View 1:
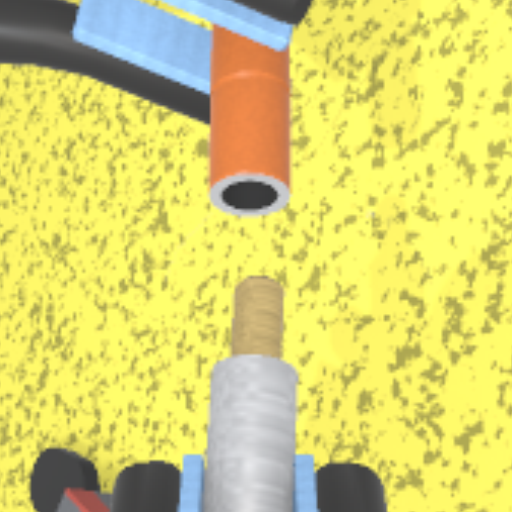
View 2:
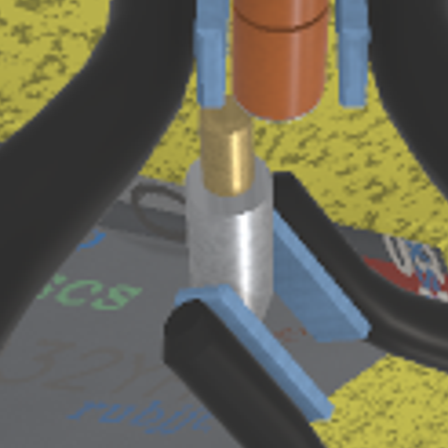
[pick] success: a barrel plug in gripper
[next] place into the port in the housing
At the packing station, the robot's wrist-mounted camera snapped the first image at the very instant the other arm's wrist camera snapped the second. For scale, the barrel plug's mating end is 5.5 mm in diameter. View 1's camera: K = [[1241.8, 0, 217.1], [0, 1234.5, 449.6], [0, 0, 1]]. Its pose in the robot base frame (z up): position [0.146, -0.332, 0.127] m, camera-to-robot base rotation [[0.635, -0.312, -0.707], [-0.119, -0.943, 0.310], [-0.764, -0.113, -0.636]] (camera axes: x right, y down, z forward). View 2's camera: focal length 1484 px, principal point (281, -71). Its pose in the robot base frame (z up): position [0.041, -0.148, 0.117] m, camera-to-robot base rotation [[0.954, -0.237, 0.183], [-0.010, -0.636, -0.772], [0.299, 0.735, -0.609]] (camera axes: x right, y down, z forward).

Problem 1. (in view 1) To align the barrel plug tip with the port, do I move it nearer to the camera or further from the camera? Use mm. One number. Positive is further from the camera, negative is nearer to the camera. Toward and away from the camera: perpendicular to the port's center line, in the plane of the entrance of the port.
-6.0
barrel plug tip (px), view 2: (225, 108)
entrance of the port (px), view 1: (249, 195)
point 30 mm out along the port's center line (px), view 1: (248, 458)
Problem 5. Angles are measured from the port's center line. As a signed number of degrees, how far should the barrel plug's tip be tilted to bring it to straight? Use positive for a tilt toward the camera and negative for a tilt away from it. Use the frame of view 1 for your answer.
+3°
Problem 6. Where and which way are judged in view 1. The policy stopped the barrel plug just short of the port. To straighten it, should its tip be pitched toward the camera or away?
Its tip should be pitched toward the camera.
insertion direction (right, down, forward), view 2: [0.02, -0.73, -0.68]
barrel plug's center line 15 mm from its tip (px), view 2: (229, 206)
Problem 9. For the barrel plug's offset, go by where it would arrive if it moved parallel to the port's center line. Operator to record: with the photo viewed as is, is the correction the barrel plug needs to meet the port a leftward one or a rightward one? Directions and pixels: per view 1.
Leftward
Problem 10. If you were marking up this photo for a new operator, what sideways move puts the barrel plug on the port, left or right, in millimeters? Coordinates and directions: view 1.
Left, 1.1 mm
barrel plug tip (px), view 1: (259, 283)
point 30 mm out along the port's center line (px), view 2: (272, 268)
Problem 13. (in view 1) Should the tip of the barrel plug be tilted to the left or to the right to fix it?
The tip should be tilted to the left.
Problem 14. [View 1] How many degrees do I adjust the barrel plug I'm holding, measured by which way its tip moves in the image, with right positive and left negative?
-3°
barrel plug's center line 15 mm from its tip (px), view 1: (253, 407)
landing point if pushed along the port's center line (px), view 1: (259, 224)
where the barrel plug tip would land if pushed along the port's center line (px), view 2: (225, 58)
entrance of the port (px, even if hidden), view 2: (277, 86)
